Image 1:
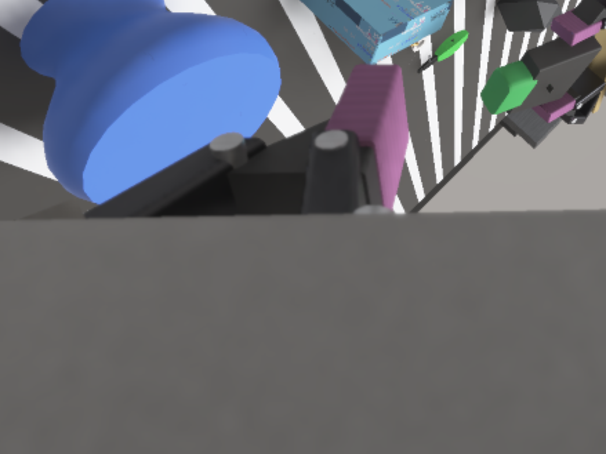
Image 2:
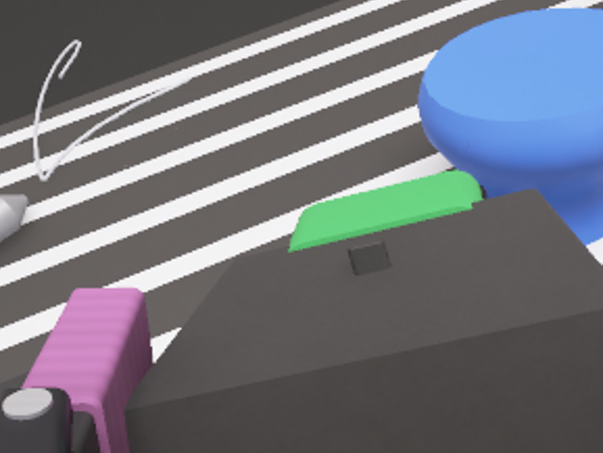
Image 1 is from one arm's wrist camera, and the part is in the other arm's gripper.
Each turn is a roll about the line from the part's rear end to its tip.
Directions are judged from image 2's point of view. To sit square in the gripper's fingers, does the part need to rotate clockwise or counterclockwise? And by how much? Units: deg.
clockwise, 15°
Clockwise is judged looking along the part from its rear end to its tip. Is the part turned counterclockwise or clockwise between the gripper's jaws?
counterclockwise
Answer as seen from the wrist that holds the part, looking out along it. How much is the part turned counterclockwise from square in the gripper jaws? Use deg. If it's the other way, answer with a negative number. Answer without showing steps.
15
